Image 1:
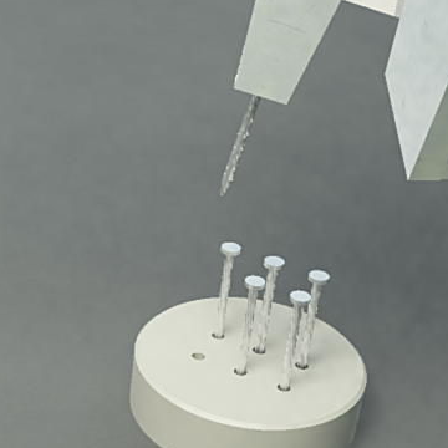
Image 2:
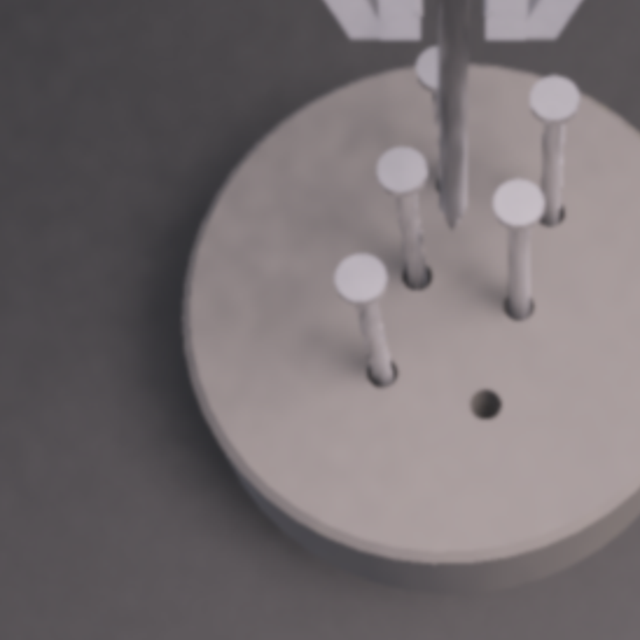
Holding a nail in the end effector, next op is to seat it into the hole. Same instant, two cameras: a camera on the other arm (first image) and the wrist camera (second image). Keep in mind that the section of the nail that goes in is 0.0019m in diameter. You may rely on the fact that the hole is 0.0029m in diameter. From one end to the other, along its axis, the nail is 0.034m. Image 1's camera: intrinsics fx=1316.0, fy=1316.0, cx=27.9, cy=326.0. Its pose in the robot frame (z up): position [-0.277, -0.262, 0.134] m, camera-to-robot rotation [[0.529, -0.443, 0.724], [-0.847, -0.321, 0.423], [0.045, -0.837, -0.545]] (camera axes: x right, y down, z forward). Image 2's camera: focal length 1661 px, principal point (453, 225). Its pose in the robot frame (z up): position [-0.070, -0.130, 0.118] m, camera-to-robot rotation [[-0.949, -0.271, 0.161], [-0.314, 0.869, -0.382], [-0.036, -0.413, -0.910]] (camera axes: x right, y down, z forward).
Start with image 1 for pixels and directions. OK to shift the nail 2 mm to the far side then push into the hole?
No. That move goes the wrong way. Tilt the nail's top 10 degrees left and 3 degrees to the far side, pivoting on its tip. Shift the nail 2 mm to the near side. Then push it straight in.
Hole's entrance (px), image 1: (198, 356)
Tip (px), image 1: (221, 195)
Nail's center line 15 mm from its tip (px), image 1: (244, 131)
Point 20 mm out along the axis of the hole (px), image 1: (209, 277)
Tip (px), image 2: (453, 229)
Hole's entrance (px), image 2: (485, 404)
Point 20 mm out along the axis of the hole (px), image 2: (481, 325)
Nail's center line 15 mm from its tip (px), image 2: (453, 92)
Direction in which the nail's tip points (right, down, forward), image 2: [0.00, 0.57, 0.82]
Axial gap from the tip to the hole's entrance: 39 mm
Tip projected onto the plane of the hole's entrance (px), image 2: (468, 404)
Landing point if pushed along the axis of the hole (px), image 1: (199, 352)

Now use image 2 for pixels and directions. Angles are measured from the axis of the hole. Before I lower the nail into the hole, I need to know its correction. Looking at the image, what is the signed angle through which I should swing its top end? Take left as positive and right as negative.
3°

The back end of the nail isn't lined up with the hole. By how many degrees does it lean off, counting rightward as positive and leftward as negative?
+3°
